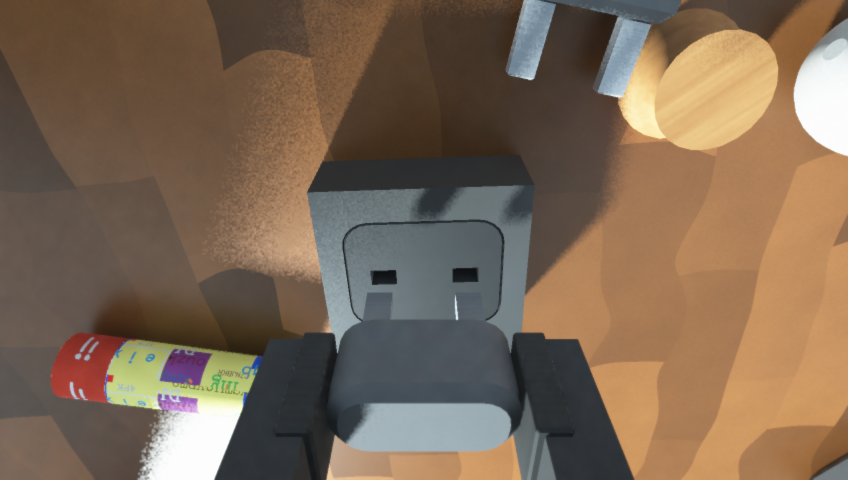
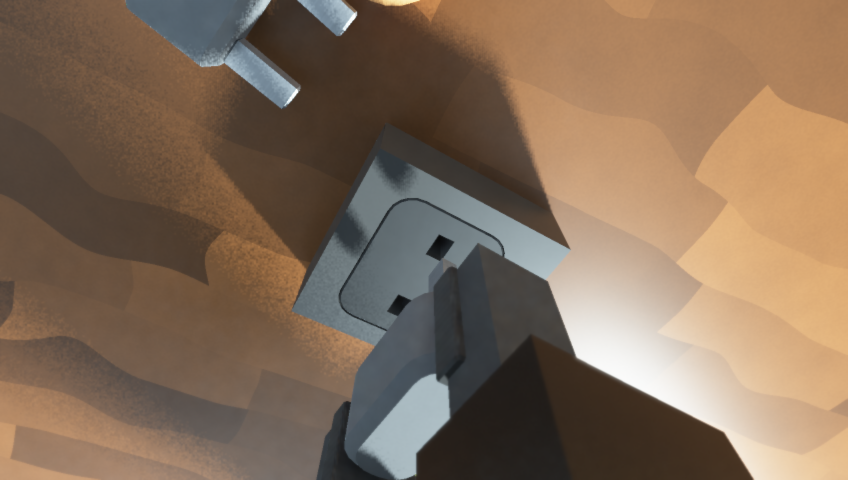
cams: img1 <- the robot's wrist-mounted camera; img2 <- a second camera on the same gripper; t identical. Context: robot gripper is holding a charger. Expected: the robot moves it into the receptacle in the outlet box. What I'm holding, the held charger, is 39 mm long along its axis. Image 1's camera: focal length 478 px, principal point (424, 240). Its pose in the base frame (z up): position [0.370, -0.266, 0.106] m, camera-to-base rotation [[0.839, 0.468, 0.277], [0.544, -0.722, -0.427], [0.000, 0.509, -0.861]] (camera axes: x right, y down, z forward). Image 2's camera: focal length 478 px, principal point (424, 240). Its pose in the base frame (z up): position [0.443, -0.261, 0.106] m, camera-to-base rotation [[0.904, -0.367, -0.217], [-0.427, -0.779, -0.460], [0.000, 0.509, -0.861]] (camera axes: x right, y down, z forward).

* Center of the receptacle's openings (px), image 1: (424, 276)
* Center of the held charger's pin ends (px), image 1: (423, 297)
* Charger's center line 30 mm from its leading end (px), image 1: (423, 390)
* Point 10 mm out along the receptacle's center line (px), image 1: (424, 299)
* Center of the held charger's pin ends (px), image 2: (418, 300)
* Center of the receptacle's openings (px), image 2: (419, 278)
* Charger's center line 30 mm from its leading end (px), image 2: (417, 392)
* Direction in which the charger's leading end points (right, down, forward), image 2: [0.00, -0.51, 0.86]
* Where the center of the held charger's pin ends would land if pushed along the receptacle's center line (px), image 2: (419, 278)
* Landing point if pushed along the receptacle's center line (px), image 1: (423, 276)
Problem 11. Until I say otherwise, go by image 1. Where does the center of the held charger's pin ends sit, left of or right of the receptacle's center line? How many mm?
Left, 0.2 mm
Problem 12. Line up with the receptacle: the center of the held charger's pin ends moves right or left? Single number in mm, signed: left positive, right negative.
-0.2
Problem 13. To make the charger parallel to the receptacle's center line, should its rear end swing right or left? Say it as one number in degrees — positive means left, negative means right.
0
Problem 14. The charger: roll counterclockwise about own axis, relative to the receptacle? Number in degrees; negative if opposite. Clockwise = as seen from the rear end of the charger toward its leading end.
-2
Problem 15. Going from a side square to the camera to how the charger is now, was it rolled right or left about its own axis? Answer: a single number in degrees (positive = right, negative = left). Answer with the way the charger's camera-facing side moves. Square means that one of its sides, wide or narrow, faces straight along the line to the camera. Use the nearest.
0
